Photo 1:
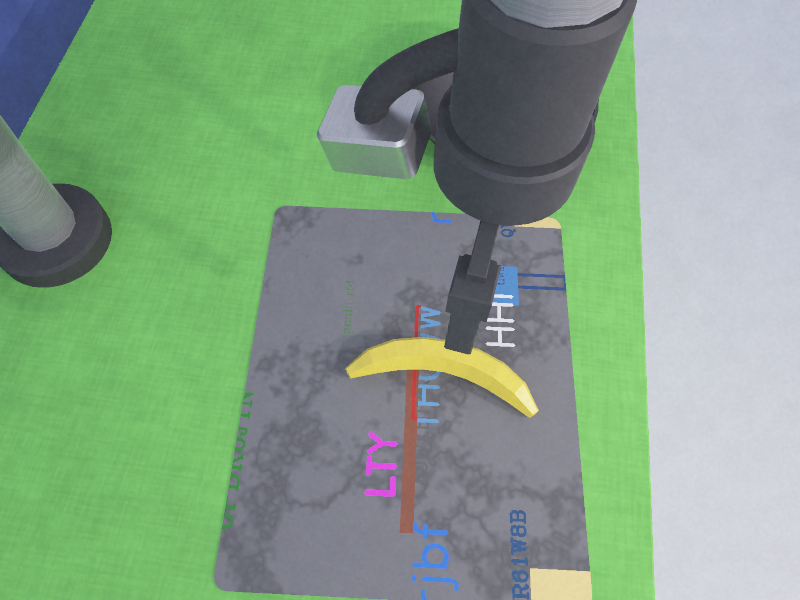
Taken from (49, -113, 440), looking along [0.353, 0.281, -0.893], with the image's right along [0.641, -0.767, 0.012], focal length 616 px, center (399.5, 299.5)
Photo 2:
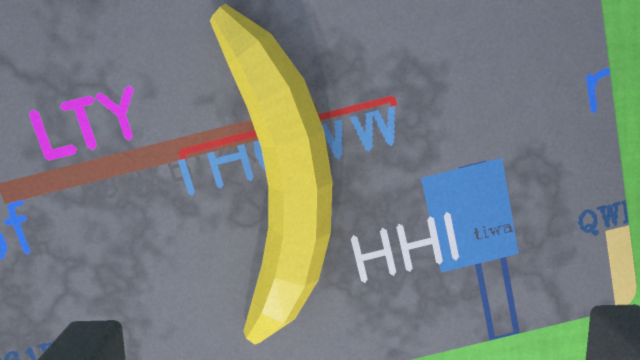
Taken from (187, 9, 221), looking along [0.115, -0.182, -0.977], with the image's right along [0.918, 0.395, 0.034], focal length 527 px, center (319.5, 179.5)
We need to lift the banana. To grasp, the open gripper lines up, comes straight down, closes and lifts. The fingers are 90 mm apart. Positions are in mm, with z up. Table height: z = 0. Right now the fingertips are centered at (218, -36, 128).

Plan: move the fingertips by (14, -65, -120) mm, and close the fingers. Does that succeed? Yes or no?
No

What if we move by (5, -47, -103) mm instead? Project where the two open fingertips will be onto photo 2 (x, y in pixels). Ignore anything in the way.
(182, 321) and (406, 314)
